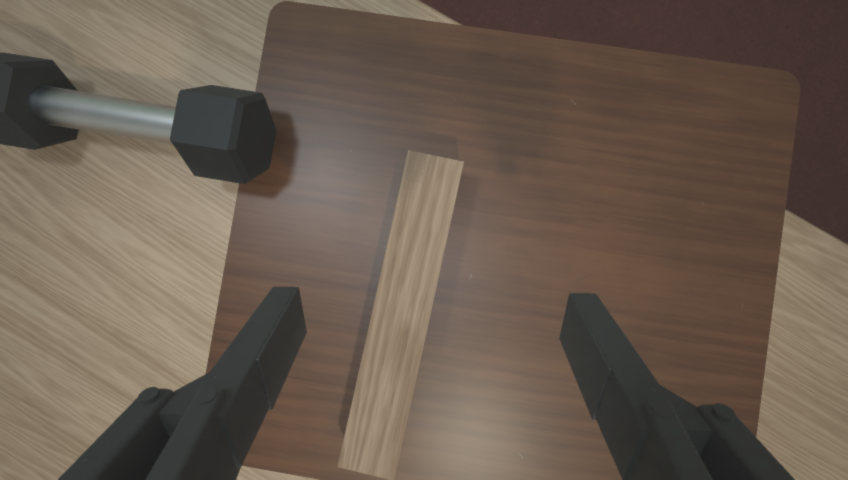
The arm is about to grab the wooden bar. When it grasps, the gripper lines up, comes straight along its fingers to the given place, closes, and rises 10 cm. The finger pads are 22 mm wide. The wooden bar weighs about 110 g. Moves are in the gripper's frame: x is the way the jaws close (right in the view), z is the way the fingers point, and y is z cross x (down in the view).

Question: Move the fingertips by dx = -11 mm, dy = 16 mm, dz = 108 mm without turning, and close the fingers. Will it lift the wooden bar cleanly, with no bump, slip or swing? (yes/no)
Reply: yes
